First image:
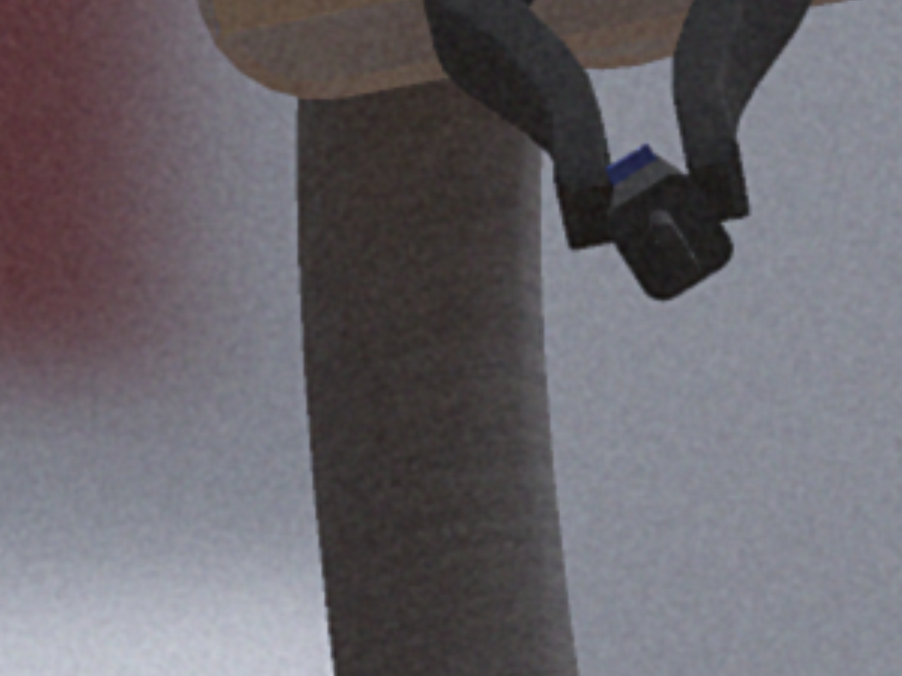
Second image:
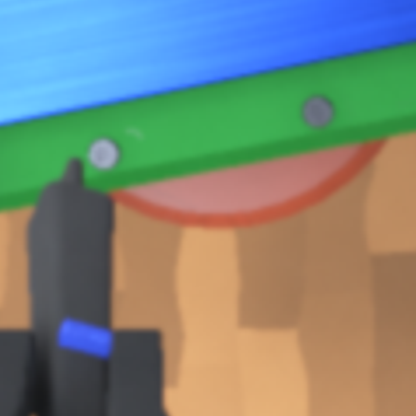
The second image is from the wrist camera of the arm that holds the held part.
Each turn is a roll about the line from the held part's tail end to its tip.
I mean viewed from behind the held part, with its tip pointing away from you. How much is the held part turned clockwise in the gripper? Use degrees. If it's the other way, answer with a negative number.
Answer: +21
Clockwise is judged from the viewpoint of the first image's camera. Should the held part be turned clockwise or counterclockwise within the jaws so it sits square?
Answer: clockwise
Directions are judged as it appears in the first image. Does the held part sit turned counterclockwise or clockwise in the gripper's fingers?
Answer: counterclockwise
